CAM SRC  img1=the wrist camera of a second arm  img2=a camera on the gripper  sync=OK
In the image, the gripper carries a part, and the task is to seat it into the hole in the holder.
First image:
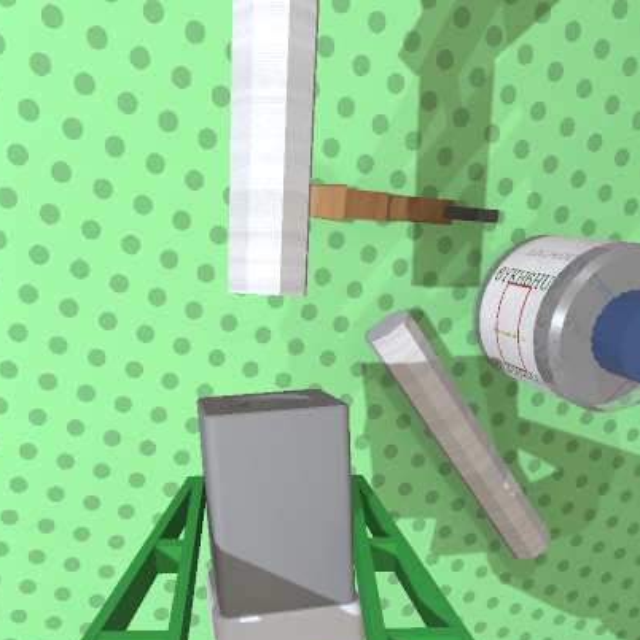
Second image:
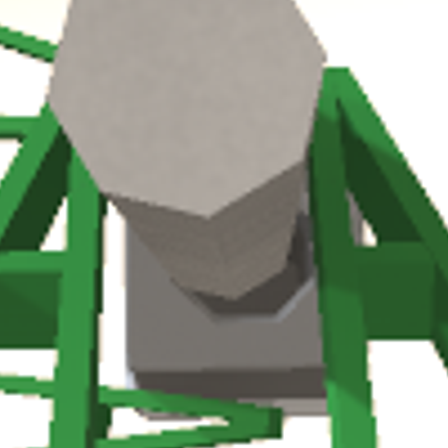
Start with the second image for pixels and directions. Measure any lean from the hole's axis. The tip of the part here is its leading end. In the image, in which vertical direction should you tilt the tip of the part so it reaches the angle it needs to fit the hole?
Down
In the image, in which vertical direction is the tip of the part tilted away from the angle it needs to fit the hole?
Up
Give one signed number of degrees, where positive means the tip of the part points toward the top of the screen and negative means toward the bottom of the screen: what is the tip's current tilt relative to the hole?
5
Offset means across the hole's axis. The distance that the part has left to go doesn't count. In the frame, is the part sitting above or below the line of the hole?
Below
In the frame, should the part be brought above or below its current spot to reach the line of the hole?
Above
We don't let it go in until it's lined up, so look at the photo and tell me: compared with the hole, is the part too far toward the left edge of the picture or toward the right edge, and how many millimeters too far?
Toward the left edge, 2 mm
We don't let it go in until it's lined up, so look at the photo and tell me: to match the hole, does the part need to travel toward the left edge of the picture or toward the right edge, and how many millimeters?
Toward the right edge, 2 mm
